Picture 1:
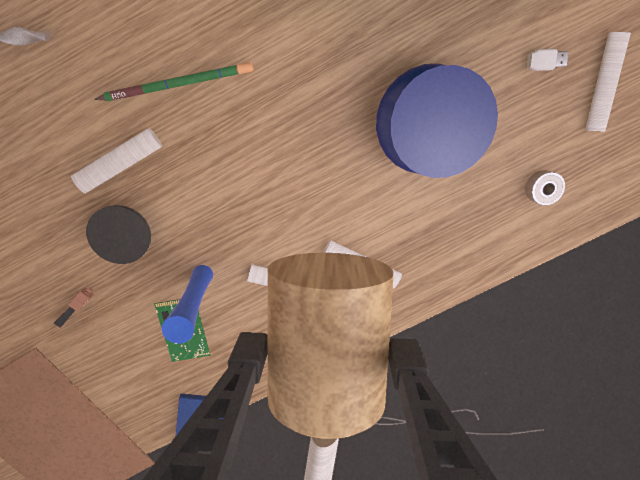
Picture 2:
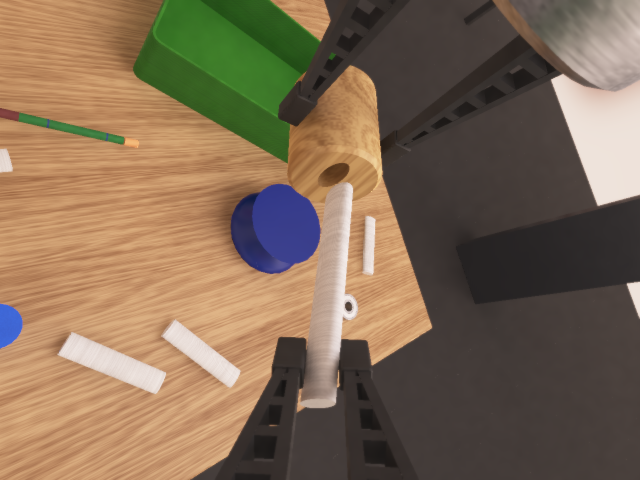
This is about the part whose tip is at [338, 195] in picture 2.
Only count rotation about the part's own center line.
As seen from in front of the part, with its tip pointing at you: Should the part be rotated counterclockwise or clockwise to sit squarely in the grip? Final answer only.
Clockwise
